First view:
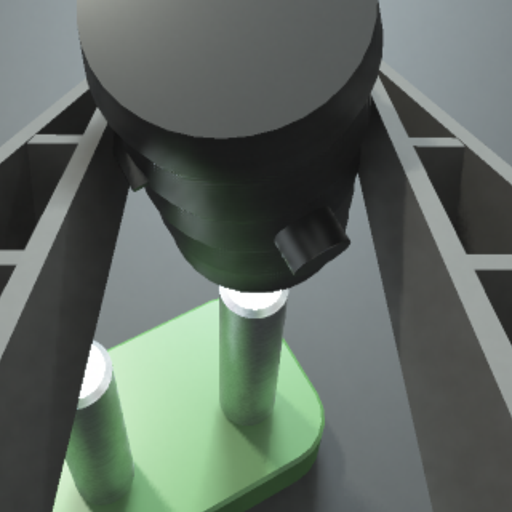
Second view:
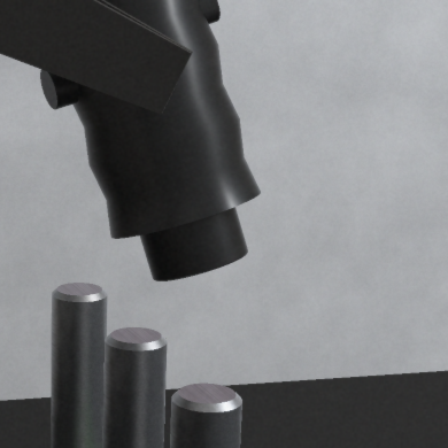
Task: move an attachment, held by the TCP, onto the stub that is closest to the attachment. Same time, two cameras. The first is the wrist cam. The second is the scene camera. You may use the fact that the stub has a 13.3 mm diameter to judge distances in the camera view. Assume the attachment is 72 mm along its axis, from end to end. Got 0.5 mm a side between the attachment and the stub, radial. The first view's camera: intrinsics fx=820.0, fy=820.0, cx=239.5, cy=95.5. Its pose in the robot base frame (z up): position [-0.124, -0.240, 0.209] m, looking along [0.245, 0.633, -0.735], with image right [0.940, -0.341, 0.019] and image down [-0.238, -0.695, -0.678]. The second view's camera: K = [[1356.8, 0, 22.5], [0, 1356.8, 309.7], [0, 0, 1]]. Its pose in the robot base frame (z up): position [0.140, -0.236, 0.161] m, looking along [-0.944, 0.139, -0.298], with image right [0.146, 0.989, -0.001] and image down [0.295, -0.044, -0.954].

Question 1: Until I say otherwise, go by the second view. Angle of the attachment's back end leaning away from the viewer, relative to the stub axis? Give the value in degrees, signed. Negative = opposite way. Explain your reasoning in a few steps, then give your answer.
If it were straight, the attachment would be seen about 75° from end-on
It's seen about 81° from end-on
Its back end leans 81 - 75 = 6° away from the viewer, so its lower end points toward the viewer
=> 6

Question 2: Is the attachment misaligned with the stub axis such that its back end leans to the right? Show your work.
Lower end at (200, 266)
20 mm back along its center line: (169, 161)
If it were straight, that would be at (205, 158)
The difference has a component of 35.4 px to the left
At about 5.59 px/mm, that's 35.4 / 5.59 = 6.3 mm
Its back end leans asin(6.3 / 20) = 18° that way, so its lower end points to the right
=> no

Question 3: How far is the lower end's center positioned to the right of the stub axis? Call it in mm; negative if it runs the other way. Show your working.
Lower end at (200, 266), stub at (207, 393)
Gap along the axis ≈ 24.8 mm
Pushed straight on, it lands at (195, 392)
Its miss has a component of 11.5 px to the left
Scale that way ≈ 5.35 px/mm
Offset = 11.5 / 5.35 = 2.1 mm
=> -2.1
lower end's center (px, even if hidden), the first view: (260, 218)
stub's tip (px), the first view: (254, 283)
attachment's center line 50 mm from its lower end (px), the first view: (241, 98)
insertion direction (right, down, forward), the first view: [-0.02, 0.68, 0.73]
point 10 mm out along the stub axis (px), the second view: (209, 343)
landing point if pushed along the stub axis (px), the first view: (255, 293)
